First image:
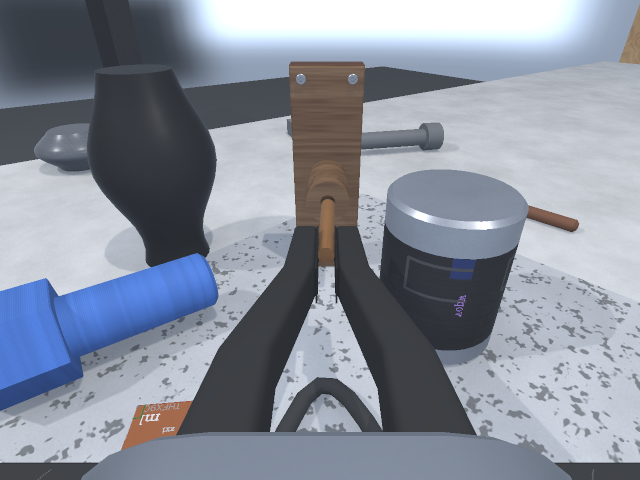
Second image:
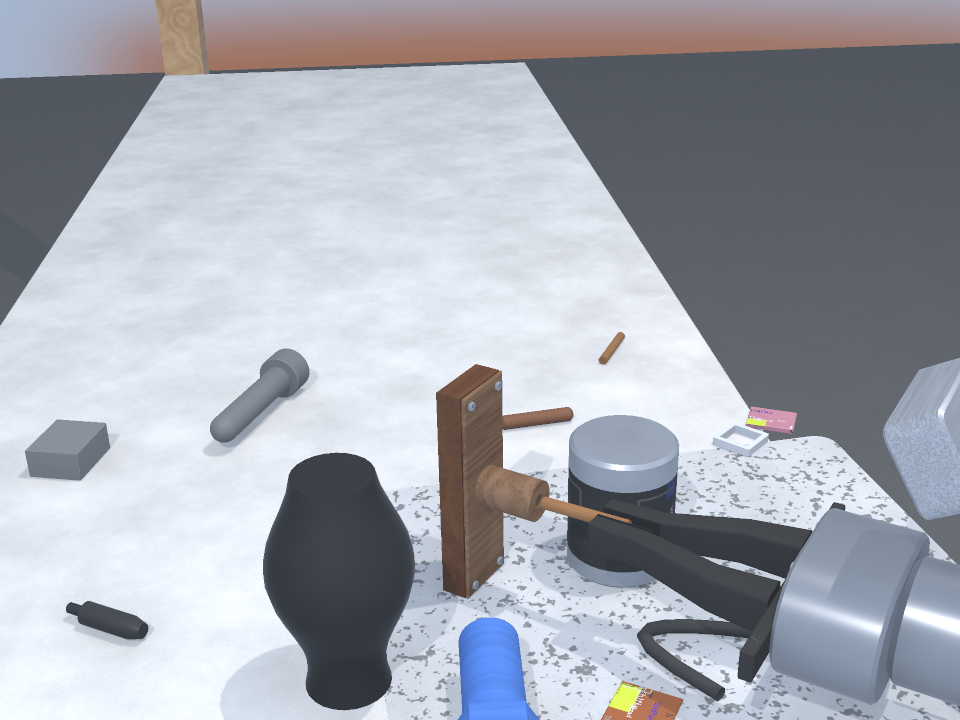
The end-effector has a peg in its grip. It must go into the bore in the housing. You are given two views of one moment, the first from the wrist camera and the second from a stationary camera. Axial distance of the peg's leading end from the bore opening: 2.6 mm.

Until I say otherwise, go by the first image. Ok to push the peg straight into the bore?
Not yet. Swing the peg's back end 2.4° farther from the camera, pivoting on its leading end. Then push it straight in.
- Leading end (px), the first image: (327, 205)
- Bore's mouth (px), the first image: (327, 202)
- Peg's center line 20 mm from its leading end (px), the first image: (327, 224)
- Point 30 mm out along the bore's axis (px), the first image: (328, 235)
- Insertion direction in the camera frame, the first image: [0.00, -0.52, 0.85]
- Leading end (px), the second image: (543, 502)
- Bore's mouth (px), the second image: (539, 501)
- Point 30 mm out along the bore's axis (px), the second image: (595, 518)
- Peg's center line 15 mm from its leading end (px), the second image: (571, 510)
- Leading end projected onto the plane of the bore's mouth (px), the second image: (539, 501)
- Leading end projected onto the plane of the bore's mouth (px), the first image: (327, 202)
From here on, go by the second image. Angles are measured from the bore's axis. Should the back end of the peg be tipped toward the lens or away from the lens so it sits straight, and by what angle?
Away from the lens, 2.3°
